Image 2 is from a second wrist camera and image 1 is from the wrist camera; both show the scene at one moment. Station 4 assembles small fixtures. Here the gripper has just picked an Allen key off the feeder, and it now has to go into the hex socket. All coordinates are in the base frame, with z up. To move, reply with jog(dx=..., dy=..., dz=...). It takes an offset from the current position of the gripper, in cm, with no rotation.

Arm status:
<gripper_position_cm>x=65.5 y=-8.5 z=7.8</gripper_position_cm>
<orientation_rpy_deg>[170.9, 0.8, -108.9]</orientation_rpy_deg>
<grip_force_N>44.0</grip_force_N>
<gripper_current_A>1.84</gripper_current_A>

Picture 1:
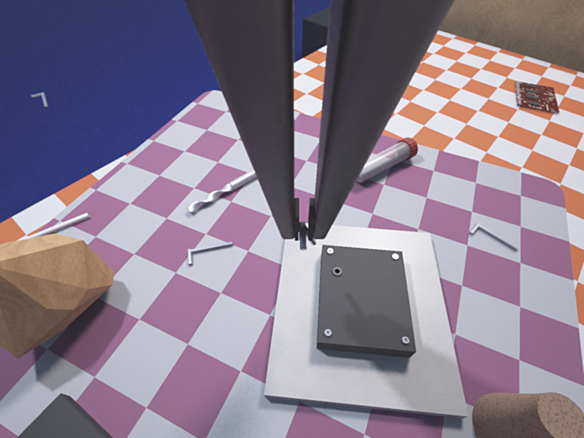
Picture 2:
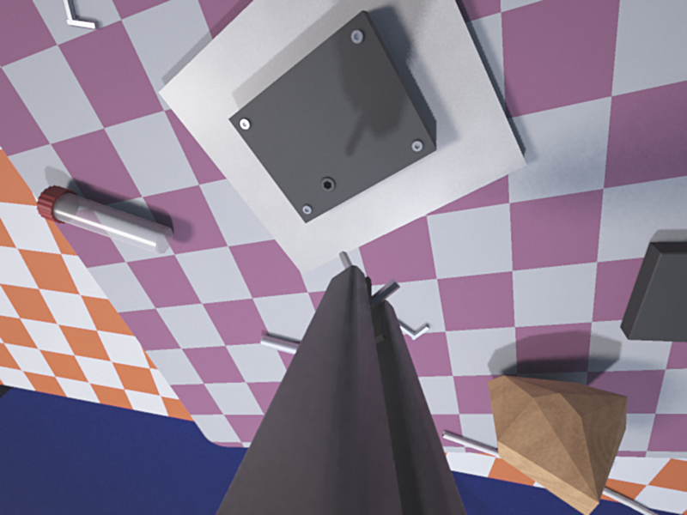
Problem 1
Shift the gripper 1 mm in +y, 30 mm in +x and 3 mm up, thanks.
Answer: jog(dx=3.0, dy=0.1, dz=0.3)
